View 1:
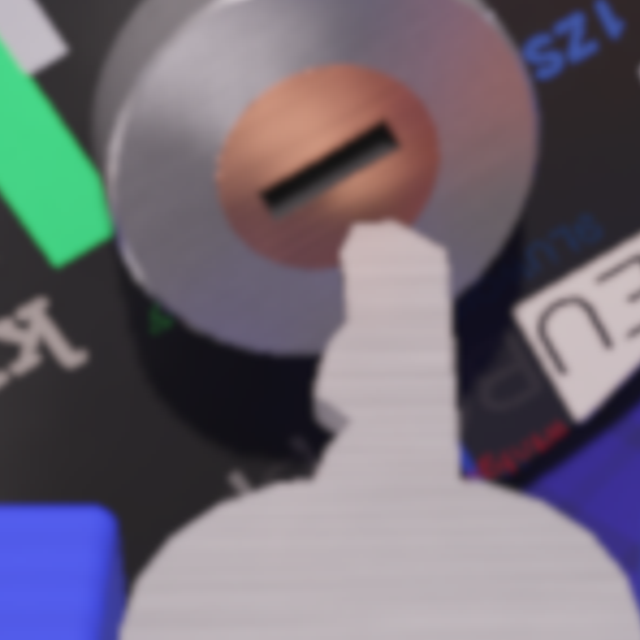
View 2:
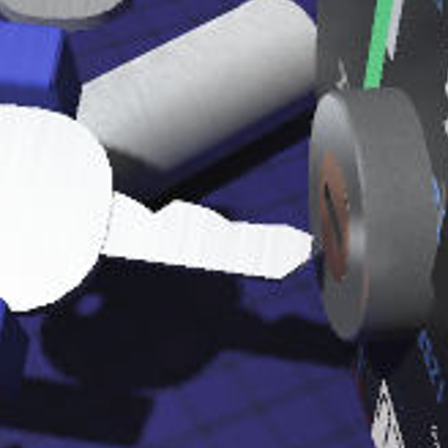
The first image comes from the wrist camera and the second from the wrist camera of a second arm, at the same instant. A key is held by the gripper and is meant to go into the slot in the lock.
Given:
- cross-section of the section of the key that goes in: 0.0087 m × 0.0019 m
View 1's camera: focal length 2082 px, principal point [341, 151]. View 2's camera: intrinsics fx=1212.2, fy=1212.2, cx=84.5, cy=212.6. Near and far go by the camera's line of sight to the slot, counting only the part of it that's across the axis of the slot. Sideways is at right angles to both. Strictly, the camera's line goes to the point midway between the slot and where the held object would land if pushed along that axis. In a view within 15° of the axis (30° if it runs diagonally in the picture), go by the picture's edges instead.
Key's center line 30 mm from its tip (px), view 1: [380, 580]
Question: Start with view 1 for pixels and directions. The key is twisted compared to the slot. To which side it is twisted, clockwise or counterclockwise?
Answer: Clockwise
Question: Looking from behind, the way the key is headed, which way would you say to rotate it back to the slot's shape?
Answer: Counterclockwise.
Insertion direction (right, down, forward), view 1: [-0.24, -0.45, 0.86]
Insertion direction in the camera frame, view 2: [1.00, -0.07, 0.01]
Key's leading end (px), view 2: [310, 249]
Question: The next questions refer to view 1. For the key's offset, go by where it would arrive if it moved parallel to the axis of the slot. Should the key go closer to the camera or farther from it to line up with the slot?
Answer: Closer
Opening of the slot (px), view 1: [329, 169]
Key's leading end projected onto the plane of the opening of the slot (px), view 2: [330, 248]
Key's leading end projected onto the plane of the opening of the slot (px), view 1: [367, 219]
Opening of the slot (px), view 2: [333, 216]
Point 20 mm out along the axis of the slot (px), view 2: [157, 228]
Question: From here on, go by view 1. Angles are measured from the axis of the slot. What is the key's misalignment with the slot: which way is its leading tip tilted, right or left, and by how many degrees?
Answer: Right, 15.9 degrees
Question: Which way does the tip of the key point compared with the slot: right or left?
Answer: Right
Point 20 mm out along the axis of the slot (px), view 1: [414, 333]
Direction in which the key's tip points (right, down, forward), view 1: [0.00, -0.57, 0.82]
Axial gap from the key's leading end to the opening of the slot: 2 mm
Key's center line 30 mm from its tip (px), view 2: [59, 215]
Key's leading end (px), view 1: [375, 235]
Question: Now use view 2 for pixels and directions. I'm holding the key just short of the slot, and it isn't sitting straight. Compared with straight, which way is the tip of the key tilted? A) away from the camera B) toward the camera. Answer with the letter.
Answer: B
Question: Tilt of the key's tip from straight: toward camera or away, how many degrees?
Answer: Toward, 11.2°
